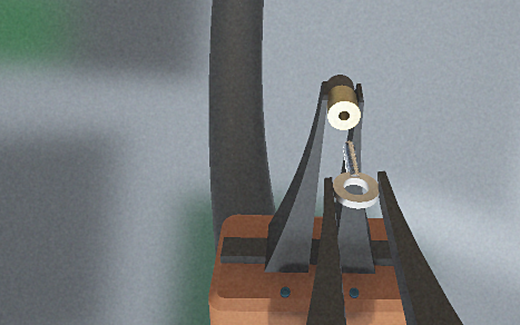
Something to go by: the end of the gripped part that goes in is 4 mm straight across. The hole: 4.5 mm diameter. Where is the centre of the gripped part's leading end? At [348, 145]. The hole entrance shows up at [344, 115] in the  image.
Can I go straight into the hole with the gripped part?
Yes. It's lined up and straight, so slide it straight in.
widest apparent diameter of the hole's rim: 12 px
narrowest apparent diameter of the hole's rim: 10 px
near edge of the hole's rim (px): [343, 110]
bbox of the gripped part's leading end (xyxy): [342, 140, 354, 150]
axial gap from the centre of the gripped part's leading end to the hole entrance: 20.0 mm
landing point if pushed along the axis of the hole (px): [343, 115]
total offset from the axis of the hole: 0.1 mm
